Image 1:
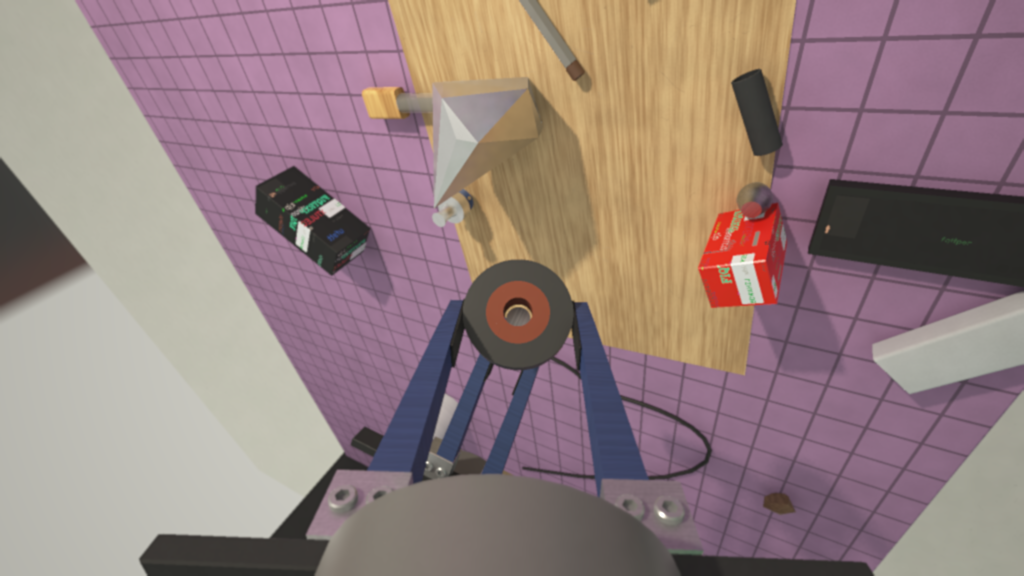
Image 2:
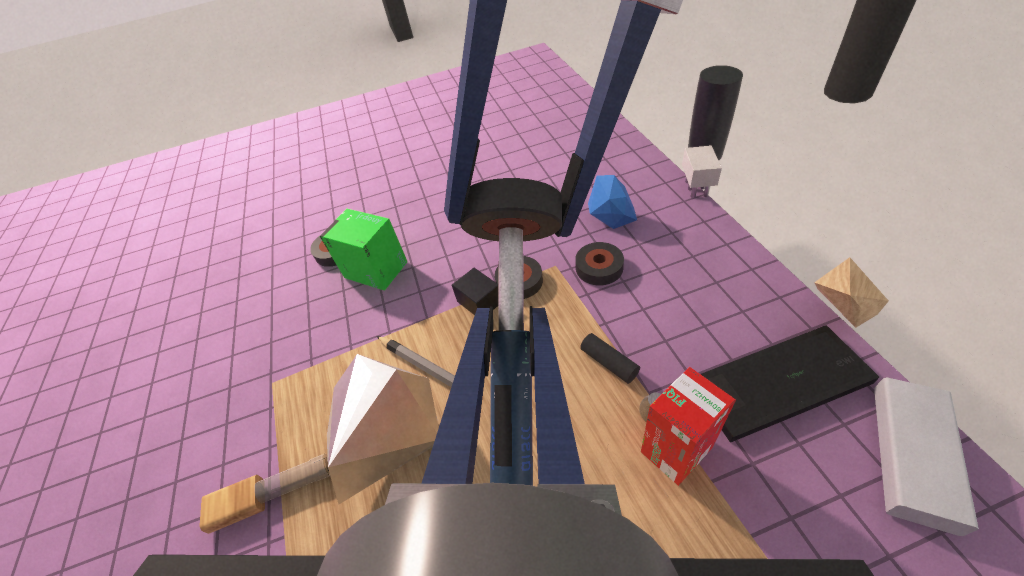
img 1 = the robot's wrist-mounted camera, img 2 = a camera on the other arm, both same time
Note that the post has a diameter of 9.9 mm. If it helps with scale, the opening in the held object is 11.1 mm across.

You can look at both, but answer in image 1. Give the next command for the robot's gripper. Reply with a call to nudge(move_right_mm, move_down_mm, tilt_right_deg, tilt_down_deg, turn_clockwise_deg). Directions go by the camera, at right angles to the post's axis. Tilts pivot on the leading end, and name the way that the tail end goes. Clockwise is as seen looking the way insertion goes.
nudge(0.0, -0.1, 0, 0, 0)
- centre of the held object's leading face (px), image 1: (518, 318)
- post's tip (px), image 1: (518, 318)
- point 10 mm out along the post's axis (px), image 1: (517, 313)
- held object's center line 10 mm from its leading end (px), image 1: (518, 312)
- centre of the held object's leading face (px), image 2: (511, 227)
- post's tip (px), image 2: (510, 231)
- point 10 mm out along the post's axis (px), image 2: (510, 207)
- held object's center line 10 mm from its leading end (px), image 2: (511, 204)
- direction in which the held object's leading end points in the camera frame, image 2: [0.00, 0.98, -0.19]
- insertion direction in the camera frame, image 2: [0.00, 0.98, -0.19]
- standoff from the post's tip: 1.4 mm
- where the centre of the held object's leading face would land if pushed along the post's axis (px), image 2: (511, 231)
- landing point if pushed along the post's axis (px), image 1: (518, 319)
